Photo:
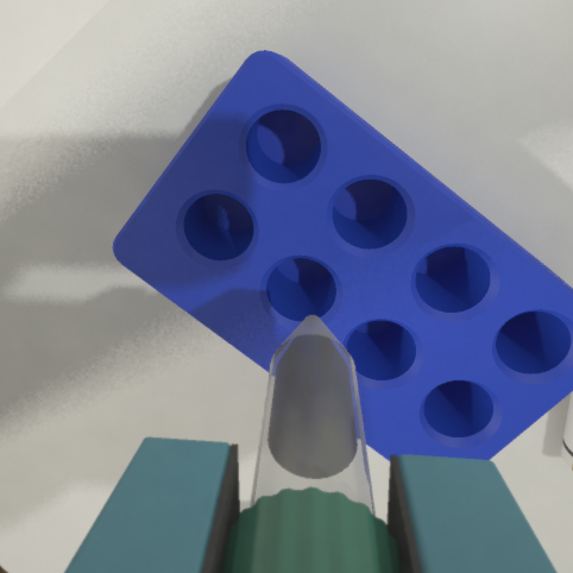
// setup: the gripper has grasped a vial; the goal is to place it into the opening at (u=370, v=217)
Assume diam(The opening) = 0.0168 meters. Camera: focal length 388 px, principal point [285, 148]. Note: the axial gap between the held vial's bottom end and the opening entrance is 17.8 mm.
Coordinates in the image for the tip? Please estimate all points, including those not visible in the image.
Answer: [312, 323]

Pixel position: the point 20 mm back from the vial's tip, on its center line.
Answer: [312, 416]

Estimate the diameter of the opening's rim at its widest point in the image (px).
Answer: 76

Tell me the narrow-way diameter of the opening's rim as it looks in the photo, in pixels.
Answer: 70

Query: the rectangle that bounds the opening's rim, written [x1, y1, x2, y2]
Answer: [332, 181, 408, 252]

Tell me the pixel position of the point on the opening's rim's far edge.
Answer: [374, 251]

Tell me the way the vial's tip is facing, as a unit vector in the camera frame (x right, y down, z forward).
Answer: [0.07, -0.20, 0.98]

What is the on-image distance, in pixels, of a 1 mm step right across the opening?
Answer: 4.6

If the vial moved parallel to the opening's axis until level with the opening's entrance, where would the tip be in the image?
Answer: [313, 274]

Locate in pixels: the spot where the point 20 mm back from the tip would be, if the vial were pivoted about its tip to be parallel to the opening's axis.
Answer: [311, 416]

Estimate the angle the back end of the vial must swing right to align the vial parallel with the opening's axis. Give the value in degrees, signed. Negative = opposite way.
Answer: -0.4

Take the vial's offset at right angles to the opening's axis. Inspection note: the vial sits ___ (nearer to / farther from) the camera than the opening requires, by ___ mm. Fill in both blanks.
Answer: Farther from, 12.2 mm

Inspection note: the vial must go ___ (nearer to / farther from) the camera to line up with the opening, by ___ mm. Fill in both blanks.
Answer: Nearer to, 12.2 mm

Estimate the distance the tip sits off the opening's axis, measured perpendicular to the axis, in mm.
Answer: 19.0
